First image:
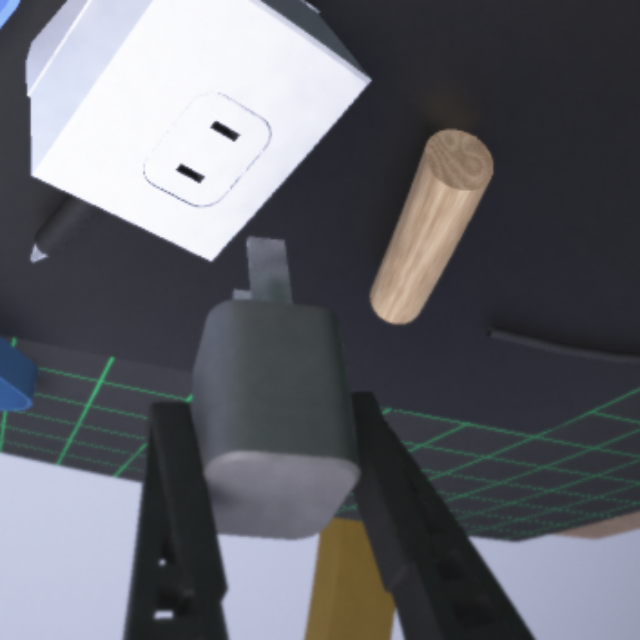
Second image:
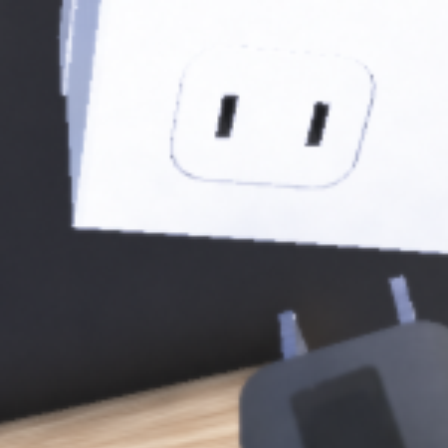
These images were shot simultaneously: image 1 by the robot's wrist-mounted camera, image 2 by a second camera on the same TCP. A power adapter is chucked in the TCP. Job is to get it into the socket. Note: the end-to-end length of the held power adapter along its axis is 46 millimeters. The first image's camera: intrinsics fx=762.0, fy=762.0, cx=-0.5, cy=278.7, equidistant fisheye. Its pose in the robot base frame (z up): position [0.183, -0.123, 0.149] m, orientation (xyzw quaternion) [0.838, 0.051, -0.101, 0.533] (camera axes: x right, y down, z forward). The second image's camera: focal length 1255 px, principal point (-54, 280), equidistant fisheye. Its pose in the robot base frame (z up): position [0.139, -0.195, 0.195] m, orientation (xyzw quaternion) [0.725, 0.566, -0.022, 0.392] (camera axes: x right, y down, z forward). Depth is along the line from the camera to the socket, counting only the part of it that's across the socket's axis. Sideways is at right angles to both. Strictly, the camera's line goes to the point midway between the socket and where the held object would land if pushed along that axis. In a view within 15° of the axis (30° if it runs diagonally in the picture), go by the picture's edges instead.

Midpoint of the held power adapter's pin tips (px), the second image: (348, 316)

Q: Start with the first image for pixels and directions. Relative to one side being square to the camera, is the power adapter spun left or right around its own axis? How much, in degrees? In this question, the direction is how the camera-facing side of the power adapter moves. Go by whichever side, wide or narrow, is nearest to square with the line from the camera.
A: Right, 16°
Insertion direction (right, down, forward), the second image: [0.05, -0.63, 0.77]
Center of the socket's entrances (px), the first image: (207, 152)
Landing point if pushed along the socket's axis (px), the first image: (213, 144)

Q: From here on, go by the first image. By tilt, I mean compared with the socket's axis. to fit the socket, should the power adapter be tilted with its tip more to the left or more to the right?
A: left

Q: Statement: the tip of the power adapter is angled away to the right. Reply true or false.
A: true
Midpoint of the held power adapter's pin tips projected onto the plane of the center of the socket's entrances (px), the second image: (288, 121)
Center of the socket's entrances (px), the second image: (272, 120)
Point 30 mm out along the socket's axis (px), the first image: (238, 240)
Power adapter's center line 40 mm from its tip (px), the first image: (270, 465)
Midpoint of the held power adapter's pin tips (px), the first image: (257, 267)

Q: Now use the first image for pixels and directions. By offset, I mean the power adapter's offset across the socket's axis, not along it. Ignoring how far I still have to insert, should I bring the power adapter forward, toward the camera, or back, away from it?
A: I should bring it back.

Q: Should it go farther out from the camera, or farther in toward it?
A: Farther out from the camera, 1 mm.

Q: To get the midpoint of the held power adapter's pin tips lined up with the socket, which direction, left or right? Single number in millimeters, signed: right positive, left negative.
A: -2

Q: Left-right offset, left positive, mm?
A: -2 mm

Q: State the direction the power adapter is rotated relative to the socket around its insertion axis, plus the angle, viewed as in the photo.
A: counterclockwise, 29°

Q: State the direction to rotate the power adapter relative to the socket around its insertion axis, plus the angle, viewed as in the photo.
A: clockwise, 29°
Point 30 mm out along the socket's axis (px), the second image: (313, 259)

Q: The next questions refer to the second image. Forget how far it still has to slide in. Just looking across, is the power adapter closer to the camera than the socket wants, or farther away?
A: farther away

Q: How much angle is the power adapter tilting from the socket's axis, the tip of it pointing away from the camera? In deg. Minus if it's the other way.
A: 9
